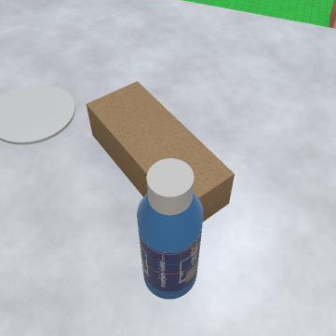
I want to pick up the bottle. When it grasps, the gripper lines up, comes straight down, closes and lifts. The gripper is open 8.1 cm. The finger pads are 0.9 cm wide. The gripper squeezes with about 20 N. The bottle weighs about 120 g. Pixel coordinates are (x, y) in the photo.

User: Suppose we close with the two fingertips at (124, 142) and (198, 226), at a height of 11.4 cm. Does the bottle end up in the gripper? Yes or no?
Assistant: Yes
